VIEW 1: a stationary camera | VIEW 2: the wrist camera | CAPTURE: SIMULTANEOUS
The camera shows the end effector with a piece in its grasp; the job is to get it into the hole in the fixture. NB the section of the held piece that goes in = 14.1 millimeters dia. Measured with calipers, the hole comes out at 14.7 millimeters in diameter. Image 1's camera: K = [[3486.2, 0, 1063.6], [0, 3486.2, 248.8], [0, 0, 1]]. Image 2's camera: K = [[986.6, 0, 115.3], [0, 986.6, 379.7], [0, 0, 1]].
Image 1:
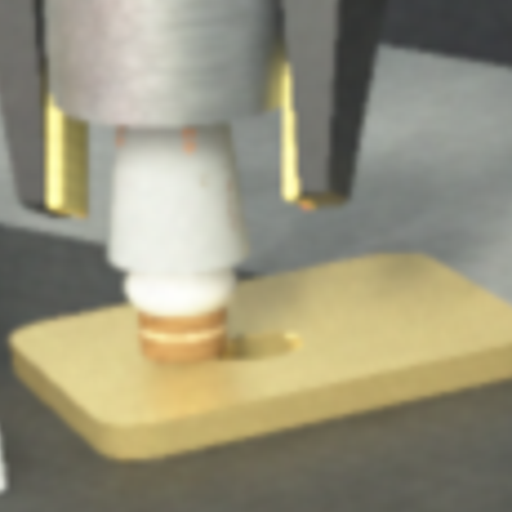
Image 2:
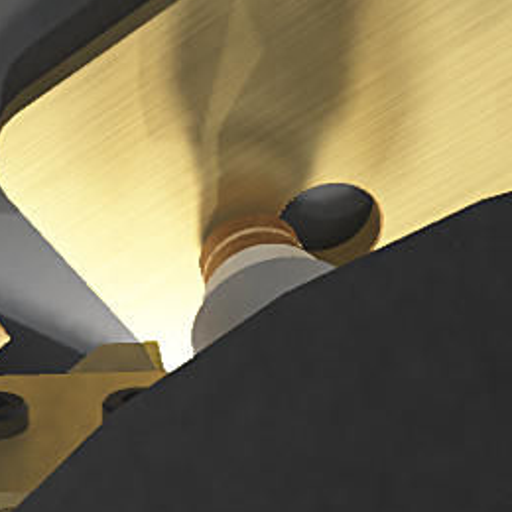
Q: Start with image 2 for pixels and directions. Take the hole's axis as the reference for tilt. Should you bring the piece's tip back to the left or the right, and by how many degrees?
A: The right, 5°
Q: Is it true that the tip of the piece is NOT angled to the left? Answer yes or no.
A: no
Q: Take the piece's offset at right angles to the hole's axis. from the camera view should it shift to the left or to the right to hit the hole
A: to the right
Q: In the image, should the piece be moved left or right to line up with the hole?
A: Right
